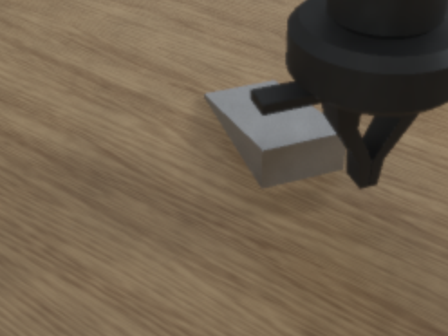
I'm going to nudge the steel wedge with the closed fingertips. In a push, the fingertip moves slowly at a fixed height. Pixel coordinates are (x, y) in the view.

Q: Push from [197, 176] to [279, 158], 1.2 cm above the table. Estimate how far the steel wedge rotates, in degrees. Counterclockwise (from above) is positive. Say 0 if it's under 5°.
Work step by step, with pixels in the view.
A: In the view, it goes mostly right.
The center of mass is at [277, 130]. Projected to the push's height, it's at [277, 125].
The push's line passes below the center of mass.
Pushing right, below the center of mass, turns it counterclockwise.
Answer: 18
